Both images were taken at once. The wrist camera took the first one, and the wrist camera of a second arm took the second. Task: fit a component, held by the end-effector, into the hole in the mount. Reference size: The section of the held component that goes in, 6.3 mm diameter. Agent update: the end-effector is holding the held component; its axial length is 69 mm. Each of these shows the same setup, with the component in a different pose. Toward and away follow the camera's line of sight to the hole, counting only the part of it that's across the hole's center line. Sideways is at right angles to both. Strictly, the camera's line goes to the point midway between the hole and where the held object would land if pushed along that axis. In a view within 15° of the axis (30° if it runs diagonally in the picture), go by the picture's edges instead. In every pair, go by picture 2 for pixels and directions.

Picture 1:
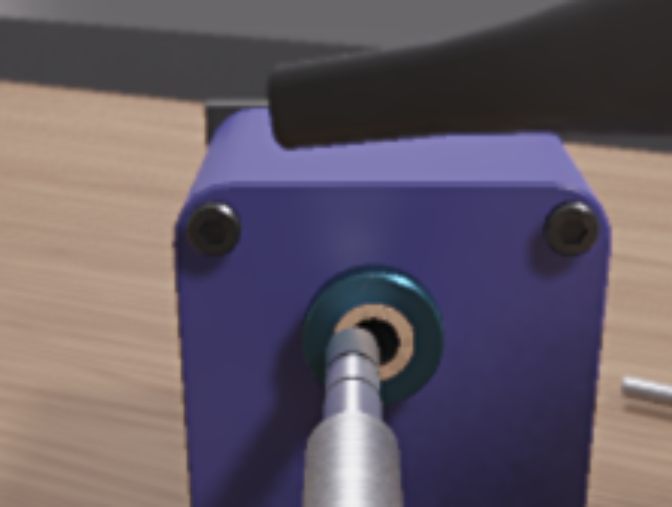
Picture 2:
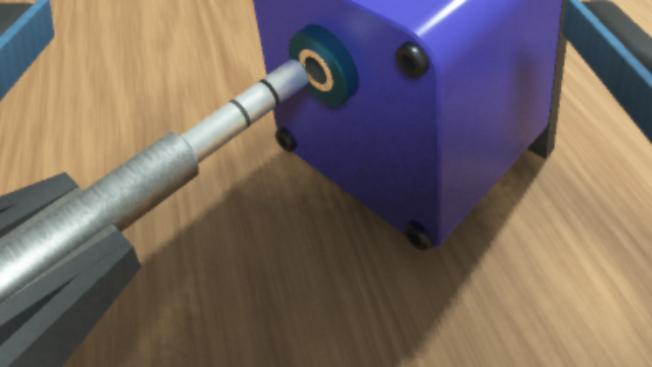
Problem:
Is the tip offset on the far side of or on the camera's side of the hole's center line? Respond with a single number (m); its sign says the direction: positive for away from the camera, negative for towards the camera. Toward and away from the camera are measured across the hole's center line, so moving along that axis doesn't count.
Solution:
0.002
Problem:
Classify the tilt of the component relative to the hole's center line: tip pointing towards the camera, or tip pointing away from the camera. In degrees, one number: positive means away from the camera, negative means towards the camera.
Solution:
0

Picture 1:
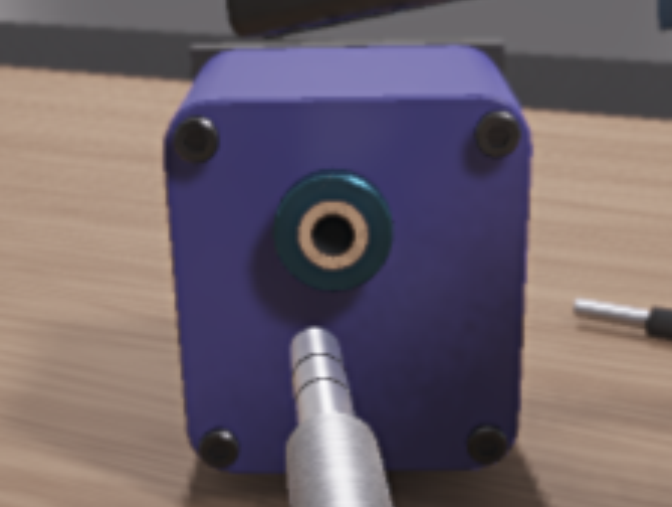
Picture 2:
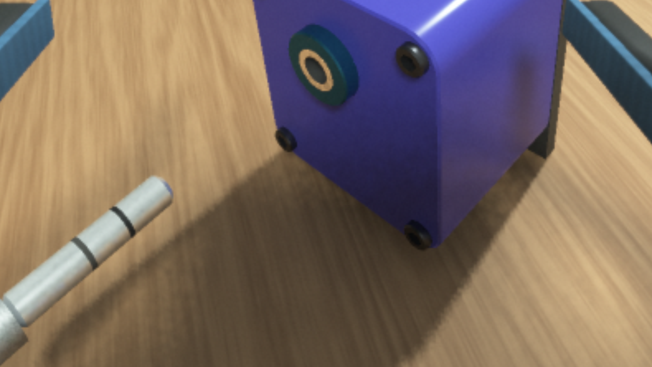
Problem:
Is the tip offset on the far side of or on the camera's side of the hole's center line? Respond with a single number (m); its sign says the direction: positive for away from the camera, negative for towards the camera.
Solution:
0.004
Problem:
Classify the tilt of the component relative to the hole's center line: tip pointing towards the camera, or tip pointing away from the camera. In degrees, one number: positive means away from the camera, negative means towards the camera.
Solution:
3
